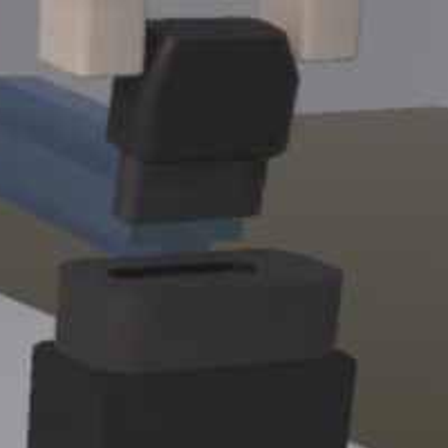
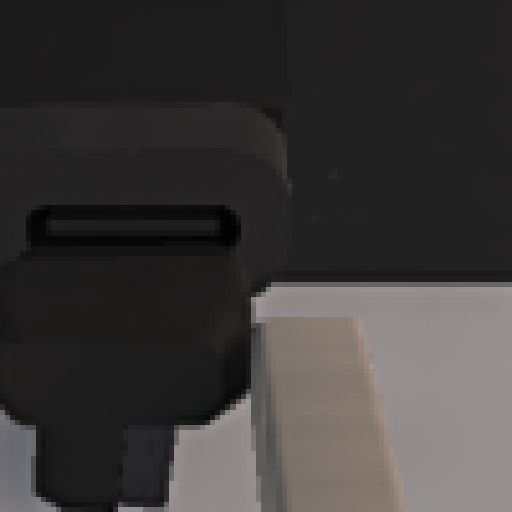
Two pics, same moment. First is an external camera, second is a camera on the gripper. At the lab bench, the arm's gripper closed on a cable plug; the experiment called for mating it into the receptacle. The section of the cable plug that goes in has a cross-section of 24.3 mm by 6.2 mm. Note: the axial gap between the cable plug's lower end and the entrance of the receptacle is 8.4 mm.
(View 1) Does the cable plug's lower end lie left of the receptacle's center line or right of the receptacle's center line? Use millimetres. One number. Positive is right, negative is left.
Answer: 0.0

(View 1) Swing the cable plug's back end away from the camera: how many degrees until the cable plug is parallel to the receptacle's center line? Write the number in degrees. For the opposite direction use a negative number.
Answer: 8

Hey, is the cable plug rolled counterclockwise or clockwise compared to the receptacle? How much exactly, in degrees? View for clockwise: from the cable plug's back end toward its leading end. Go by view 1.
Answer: 0°

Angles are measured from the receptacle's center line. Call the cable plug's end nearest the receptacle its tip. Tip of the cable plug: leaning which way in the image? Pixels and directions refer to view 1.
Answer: Left
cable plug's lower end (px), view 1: (186, 213)
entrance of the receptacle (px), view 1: (181, 270)
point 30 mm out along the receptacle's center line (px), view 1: (198, 61)
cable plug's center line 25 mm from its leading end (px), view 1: (213, 43)
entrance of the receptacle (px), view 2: (131, 230)
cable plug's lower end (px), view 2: (126, 270)
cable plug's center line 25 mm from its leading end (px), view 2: (111, 374)
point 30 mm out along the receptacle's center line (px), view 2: (113, 385)
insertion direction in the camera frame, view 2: [0.11, -0.55, 0.83]
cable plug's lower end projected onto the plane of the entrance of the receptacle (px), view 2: (130, 231)
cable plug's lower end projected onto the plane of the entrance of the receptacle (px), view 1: (181, 270)
